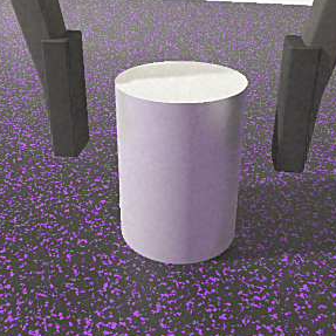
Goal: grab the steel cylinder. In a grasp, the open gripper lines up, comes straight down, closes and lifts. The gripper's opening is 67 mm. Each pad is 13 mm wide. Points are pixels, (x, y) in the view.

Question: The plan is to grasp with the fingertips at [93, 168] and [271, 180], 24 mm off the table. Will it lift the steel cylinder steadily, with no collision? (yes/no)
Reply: yes
